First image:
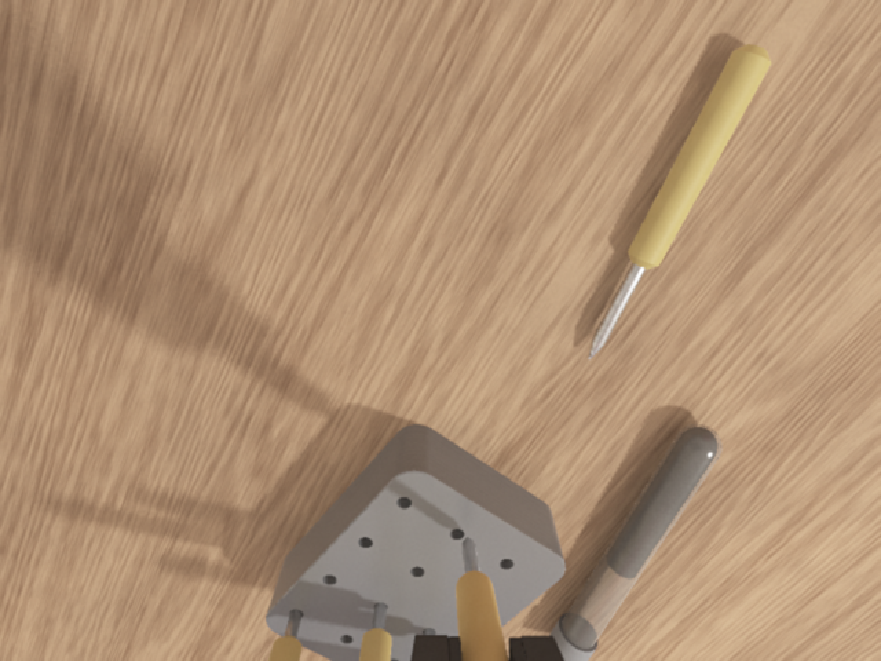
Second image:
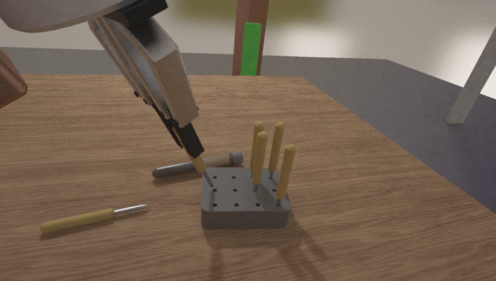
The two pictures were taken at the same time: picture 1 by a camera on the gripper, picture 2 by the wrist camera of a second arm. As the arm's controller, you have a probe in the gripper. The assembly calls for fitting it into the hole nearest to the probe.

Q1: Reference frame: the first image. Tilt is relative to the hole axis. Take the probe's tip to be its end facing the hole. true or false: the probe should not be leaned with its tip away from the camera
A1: true

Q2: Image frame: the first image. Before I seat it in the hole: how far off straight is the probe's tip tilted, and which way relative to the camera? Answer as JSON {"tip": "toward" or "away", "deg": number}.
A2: {"tip": "away", "deg": 24}

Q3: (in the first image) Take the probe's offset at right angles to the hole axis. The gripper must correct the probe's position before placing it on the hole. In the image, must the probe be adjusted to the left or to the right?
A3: To the left

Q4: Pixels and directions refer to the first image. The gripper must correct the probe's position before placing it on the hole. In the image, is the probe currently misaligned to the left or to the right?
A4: To the right

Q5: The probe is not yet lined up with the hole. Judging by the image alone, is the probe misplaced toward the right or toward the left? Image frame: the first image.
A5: Toward the right
